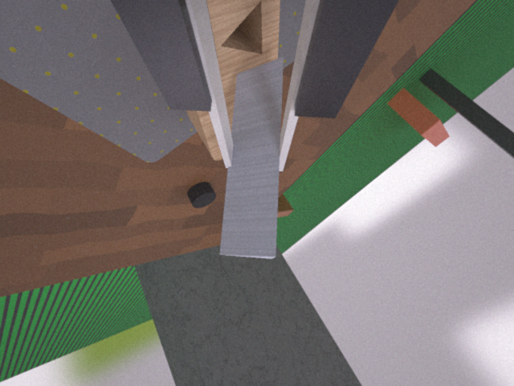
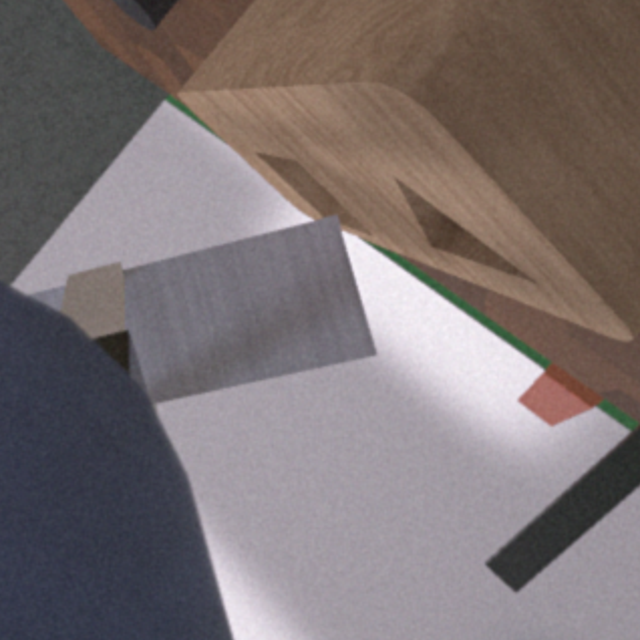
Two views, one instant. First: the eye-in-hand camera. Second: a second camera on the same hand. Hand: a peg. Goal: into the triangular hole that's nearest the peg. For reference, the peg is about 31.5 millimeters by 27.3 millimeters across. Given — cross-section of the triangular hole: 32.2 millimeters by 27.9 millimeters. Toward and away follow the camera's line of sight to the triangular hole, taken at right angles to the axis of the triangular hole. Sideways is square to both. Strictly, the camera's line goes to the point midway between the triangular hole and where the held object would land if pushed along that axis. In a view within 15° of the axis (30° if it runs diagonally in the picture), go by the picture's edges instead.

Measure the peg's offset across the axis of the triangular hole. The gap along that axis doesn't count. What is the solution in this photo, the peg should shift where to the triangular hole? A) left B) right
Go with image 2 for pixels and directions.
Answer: B
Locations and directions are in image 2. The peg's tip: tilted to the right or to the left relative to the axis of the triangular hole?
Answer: right
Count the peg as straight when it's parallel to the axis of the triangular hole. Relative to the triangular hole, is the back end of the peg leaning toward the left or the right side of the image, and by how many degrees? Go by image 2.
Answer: Toward the left side, 33 degrees
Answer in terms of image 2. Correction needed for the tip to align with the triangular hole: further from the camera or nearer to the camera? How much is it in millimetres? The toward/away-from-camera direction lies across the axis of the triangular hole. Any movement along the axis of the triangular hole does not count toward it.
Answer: nearer, 13 mm
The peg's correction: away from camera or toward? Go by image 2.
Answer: Toward the camera.
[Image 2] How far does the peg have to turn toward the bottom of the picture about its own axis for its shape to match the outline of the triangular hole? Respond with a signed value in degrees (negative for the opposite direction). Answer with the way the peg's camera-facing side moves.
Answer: 0
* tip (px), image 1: (266, 75)
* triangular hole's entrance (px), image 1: (248, 35)
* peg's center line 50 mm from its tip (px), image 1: (261, 149)
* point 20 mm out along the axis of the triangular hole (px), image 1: (265, 54)
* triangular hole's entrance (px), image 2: (451, 235)
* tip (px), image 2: (348, 289)
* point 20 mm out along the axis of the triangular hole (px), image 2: (379, 309)
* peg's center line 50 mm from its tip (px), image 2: (136, 339)
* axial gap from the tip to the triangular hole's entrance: 19 mm
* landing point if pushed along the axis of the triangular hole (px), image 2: (410, 224)
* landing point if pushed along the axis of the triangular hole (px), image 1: (251, 57)
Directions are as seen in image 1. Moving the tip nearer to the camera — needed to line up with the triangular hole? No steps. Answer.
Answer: yes
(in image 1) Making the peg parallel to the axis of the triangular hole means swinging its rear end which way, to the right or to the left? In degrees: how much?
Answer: right, 33 degrees
